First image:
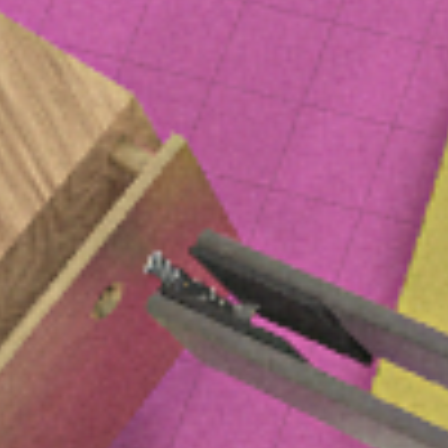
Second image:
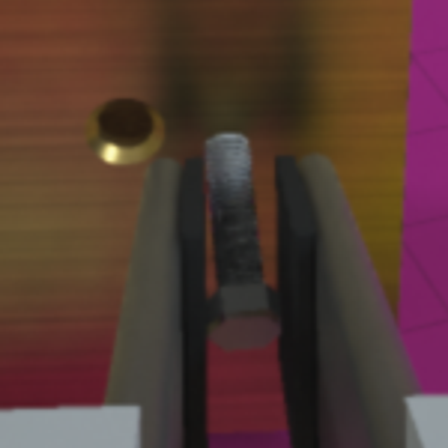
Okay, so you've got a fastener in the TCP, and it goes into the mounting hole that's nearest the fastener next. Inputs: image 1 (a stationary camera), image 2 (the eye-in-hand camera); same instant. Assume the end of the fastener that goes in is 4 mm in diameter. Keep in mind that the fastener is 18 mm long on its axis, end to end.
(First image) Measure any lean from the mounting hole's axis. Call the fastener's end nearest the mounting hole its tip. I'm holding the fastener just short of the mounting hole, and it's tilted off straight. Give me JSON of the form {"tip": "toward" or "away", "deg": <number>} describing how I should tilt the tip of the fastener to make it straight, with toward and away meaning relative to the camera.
{"tip": "away", "deg": 22}

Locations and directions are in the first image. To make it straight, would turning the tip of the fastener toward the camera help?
No

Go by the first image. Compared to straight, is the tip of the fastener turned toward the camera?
Yes

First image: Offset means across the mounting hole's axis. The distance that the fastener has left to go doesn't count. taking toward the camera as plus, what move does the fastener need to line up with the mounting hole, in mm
+3 mm

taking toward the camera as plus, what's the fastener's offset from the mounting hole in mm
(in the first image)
-3 mm

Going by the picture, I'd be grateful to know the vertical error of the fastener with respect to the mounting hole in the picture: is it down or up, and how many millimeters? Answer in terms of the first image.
Up, 8 mm

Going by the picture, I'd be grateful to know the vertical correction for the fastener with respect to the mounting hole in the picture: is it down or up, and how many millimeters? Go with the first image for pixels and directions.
Down, 8 mm
